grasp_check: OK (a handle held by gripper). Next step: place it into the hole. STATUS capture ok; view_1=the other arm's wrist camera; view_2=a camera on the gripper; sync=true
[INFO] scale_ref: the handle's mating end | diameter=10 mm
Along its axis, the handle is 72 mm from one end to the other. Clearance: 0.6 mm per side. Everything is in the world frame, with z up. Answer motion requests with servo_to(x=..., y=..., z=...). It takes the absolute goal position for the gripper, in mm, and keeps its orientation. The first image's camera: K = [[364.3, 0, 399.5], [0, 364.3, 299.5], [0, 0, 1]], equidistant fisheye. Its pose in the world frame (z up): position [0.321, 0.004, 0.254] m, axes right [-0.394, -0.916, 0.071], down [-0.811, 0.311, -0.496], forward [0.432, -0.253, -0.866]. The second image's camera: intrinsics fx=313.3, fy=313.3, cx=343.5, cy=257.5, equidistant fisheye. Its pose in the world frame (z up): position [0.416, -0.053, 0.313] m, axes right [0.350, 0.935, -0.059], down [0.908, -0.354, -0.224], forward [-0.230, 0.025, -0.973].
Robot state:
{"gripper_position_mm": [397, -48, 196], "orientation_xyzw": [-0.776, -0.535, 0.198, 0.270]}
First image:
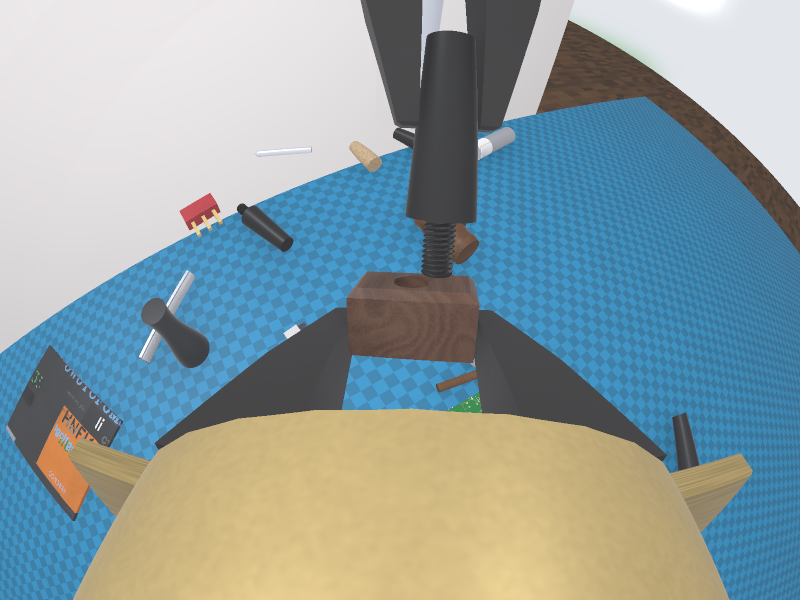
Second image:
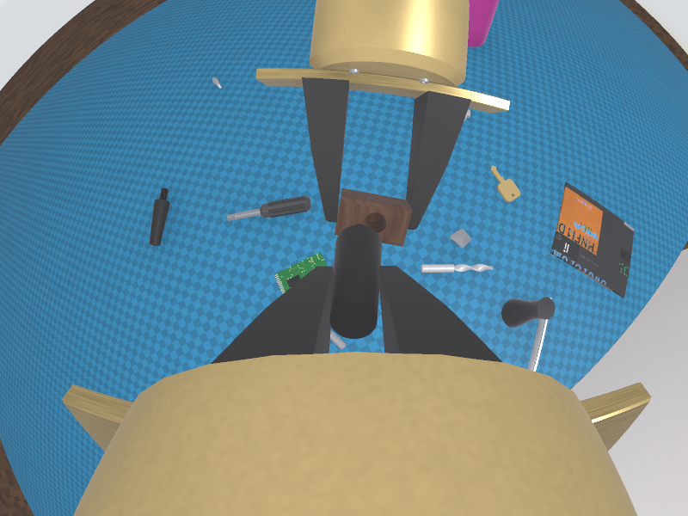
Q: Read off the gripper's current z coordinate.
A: 196 mm

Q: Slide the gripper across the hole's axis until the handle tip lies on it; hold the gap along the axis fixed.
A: servo_to(x=396, y=-39, z=199)

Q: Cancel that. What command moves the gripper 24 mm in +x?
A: servo_to(x=421, y=-48, z=196)
